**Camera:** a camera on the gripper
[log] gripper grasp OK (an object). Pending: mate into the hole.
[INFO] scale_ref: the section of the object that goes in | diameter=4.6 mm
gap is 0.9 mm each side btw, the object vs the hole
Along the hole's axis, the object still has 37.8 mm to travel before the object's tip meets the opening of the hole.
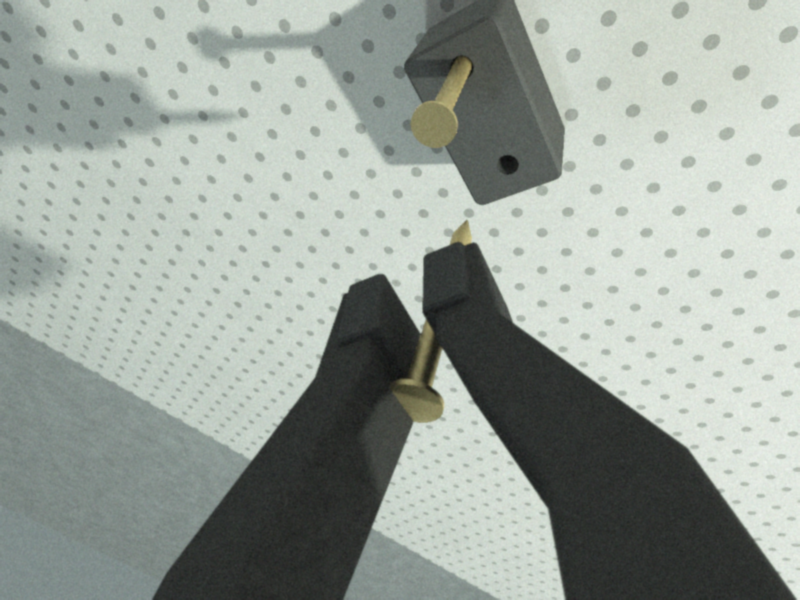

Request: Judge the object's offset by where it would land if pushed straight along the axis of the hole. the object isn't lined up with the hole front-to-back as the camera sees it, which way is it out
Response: forward, toward the camera
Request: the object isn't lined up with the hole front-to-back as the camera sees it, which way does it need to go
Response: back, away from the camera
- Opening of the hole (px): (507, 164)
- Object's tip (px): (466, 220)
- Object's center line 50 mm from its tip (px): (419, 383)
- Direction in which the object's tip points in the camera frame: [0.25, -0.66, 0.71]
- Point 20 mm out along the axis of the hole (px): (499, 201)
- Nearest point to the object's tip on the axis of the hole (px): (490, 239)
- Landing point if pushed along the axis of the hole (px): (488, 148)
